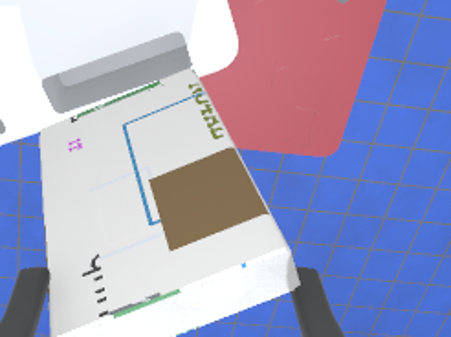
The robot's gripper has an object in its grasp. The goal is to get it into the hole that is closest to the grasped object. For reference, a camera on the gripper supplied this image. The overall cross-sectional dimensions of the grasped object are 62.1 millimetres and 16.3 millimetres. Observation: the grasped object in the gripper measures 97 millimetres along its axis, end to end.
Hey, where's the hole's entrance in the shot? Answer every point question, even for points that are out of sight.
(116, 74)
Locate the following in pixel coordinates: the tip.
(122, 115)
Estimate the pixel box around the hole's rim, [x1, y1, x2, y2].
[38, 29, 194, 115]
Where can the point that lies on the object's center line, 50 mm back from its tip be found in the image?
(145, 197)
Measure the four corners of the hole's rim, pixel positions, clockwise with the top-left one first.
(38, 80), (181, 29), (194, 68), (56, 115)
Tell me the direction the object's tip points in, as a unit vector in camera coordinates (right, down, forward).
[-0.20, -0.60, 0.78]
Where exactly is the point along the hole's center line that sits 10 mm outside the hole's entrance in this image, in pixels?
(116, 83)
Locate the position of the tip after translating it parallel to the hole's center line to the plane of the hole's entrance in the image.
(124, 81)
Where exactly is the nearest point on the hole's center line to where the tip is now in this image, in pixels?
(114, 107)
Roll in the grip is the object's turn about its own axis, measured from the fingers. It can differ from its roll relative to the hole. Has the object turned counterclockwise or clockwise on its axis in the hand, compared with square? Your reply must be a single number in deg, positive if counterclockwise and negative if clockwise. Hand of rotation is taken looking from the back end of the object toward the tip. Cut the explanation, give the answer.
+19
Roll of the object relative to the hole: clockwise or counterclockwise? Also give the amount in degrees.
0 deg
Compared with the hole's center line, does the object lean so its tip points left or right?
left
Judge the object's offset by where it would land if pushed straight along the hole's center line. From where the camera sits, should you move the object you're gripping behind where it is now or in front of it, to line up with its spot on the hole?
In front
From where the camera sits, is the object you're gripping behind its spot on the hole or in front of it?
Behind
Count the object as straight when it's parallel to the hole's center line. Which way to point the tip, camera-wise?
Away from the camera.
